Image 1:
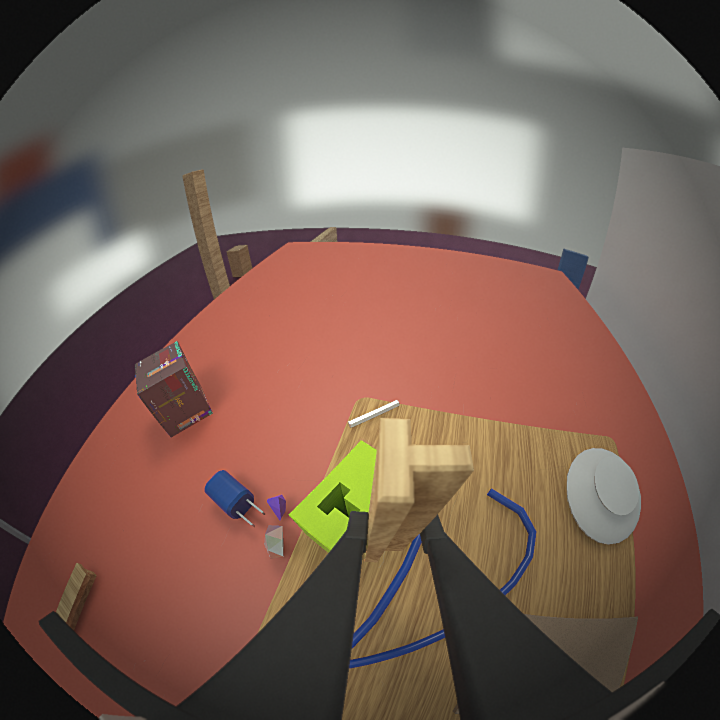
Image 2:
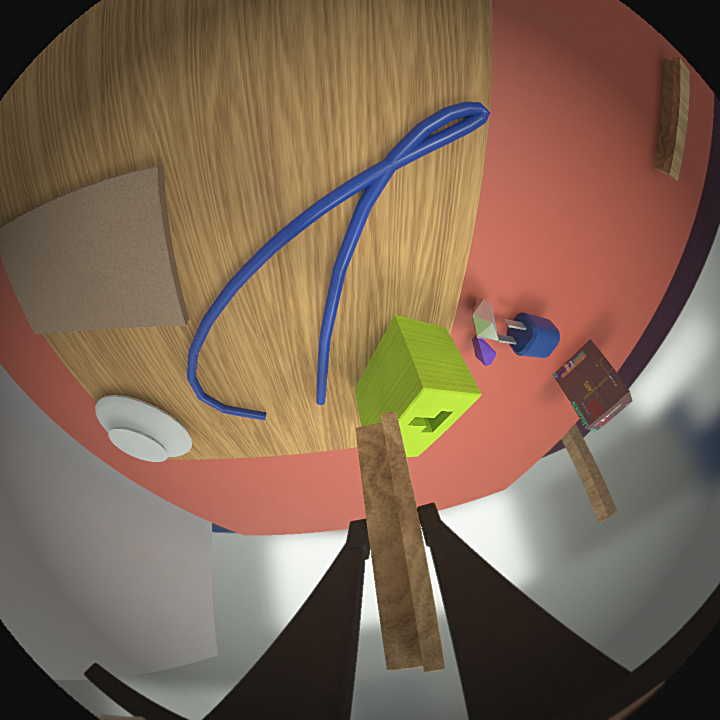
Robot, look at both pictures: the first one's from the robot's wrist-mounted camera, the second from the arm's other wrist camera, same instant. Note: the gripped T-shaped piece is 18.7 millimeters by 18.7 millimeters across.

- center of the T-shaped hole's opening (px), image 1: (342, 504)
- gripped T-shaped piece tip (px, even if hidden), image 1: (383, 545)
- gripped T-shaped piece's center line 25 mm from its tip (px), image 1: (388, 536)
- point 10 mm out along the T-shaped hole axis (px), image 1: (340, 498)
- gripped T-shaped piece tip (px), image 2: (377, 425)
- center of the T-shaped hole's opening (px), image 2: (427, 422)
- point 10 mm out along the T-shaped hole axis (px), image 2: (433, 438)
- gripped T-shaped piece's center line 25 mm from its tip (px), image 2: (386, 479)
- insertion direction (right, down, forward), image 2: [-0.15, -0.71, 0.69]
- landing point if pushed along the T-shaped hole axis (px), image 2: (374, 410)
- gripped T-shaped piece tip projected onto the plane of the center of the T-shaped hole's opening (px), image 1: (383, 548)
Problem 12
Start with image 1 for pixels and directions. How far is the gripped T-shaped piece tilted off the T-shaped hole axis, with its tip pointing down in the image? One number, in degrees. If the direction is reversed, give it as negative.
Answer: -1
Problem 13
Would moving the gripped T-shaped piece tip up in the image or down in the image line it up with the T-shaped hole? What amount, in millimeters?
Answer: 26 mm up
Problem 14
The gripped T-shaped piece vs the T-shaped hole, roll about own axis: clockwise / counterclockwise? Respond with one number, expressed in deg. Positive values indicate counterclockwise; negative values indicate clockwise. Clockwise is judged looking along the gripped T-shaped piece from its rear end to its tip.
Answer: 34
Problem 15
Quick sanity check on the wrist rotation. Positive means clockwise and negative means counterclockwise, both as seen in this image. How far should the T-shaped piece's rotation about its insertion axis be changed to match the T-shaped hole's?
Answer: 34°
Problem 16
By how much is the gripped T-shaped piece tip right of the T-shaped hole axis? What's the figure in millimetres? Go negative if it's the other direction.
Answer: 22
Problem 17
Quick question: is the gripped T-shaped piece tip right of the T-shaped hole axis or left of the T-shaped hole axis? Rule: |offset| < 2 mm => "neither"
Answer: right
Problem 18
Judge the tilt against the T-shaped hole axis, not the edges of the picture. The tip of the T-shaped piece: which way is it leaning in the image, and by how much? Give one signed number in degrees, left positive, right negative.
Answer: 2°
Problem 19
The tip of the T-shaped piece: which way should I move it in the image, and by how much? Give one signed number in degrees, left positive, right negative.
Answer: -2°
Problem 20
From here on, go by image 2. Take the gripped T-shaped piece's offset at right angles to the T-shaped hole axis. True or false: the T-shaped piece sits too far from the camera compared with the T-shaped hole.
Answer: False
